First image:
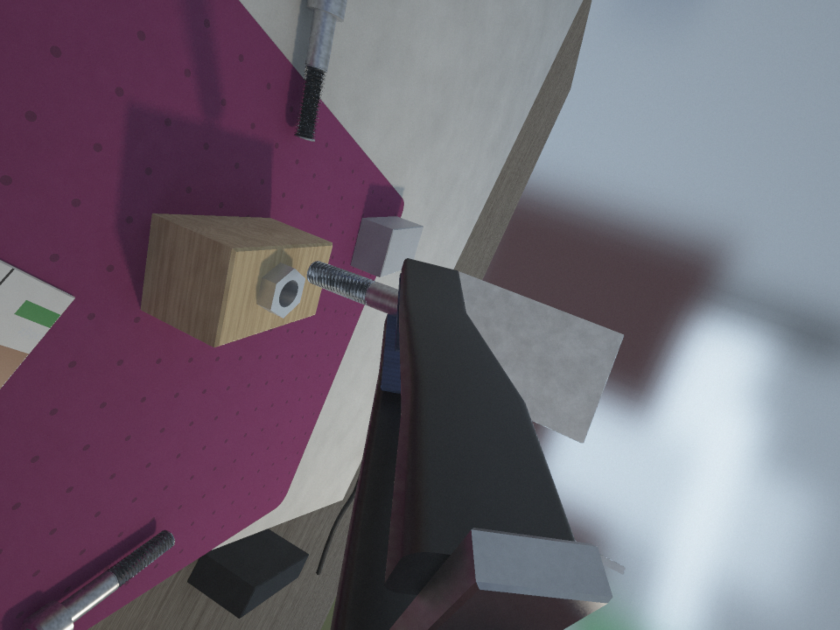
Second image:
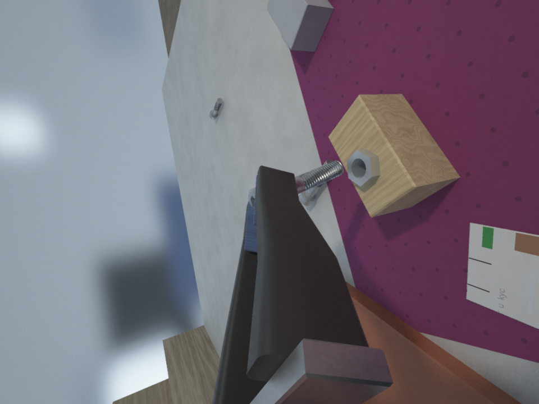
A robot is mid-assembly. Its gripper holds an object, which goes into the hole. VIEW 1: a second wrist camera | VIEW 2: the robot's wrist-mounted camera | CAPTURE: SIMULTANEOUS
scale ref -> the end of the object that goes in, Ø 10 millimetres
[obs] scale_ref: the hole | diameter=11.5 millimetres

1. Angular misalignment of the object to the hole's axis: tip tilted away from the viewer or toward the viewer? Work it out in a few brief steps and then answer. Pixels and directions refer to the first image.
Tip at [315, 272]
30 mm back along its center line: [374, 294]
If it were straight, that would be at [379, 299]
The difference has a component of 5.6 px toward the viewer
At about 0.95 px/mm, that's 5.6 / 0.95 = 5.9 mm
Its rear end leans asin(5.9 / 30) = 11° that way, so its tip points away from the viewer
So: Away
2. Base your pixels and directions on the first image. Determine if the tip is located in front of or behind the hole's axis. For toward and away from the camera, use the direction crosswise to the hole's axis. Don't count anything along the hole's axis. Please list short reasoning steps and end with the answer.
The first image: tip at [315, 272], hole at [288, 293]
The second image: tip at [338, 167], hole at [358, 168]
Let g be the gap along the axis, d the offset away from the first image's camera, and s the offset downward in the first image
s ≈ -12.0 mm
In the first image it looks 5.5 mm out along the axis: 0.85 g + 0.52 d + 0.02 s = 5.5
In the second image it looks -2.4 mm across the axis (down is positive): -0.99 d - 0.13 s = -2.4
Solving: g = 4.3 mm, d = 4.0 mm
So: Behind
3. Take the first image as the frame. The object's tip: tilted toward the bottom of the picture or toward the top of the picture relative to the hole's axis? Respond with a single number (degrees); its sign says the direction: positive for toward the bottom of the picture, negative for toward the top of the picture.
1
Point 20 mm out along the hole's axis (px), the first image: [331, 312]
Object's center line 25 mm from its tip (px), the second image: [305, 181]
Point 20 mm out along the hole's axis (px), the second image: [331, 172]
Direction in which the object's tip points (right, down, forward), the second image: [0.84, -0.37, 0.40]
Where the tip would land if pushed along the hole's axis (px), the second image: [343, 167]
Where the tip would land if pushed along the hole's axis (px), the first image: [306, 268]
